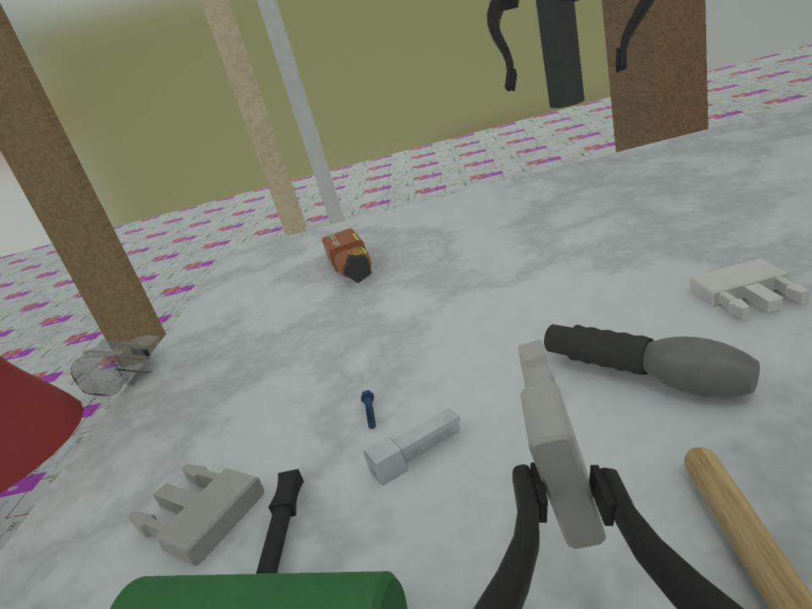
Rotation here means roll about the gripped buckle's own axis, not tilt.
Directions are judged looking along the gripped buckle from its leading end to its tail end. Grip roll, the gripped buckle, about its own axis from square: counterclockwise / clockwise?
Clockwise

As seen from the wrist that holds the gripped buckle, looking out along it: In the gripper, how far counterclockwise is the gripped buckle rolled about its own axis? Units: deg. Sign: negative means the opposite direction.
+20
